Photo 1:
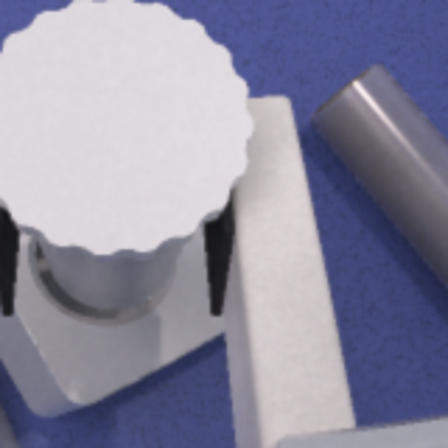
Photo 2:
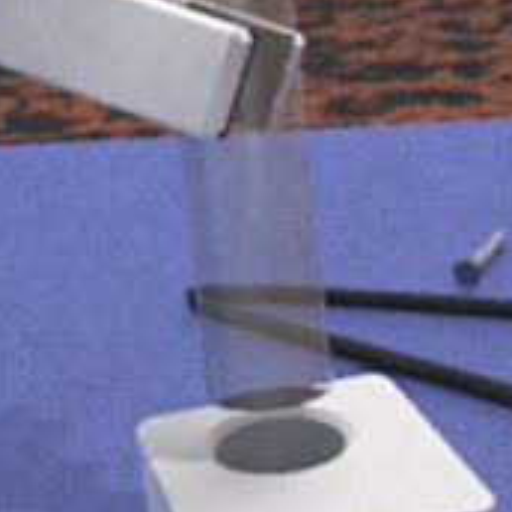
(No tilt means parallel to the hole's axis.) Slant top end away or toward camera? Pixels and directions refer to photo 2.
toward

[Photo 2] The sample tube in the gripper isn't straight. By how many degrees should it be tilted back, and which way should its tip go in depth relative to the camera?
14°, tip away from the camera
